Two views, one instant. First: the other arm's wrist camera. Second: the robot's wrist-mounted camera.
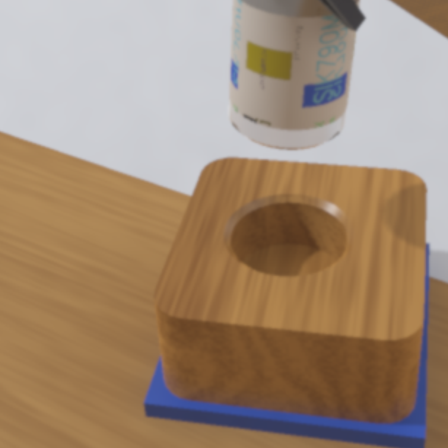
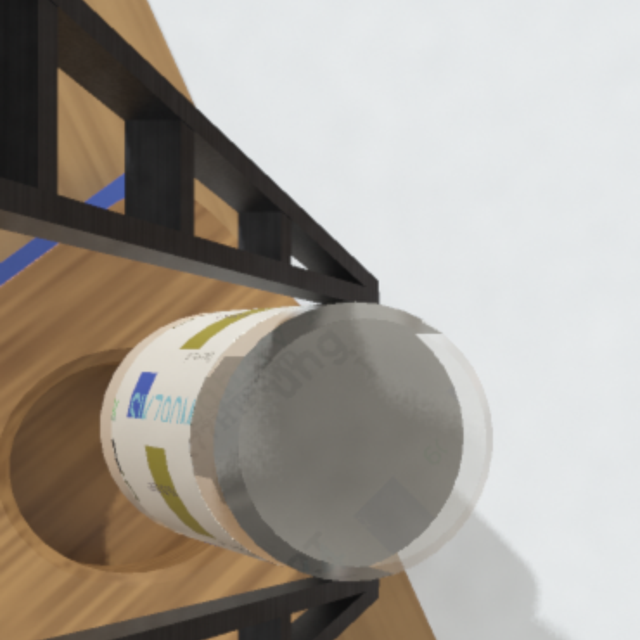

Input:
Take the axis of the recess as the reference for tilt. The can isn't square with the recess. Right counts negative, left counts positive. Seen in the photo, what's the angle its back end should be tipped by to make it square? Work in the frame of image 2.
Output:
3.7°
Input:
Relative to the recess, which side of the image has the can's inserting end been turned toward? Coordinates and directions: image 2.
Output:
Left
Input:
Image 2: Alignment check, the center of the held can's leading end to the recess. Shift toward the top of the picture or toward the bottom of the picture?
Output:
down
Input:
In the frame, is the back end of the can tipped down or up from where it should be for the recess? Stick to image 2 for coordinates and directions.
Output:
down
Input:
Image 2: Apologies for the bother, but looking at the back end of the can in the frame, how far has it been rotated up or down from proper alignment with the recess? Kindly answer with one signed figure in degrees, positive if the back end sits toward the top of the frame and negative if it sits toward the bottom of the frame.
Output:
-2.7°
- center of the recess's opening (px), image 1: (288, 232)
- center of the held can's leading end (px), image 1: (286, 121)
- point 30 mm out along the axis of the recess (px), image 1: (287, 151)
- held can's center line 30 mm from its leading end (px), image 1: (293, 29)
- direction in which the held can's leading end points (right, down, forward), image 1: [-0.04, 0.84, 0.54]
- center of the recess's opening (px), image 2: (139, 466)
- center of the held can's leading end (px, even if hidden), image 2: (226, 426)
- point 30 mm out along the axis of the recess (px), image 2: (182, 470)
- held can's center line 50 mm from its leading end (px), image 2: (363, 442)
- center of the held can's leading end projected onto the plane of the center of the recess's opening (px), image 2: (171, 427)
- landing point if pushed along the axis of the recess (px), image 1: (287, 216)
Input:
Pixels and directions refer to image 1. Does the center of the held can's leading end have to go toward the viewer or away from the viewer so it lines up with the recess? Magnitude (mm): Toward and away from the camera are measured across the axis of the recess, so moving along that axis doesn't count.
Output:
toward, 8.2 mm
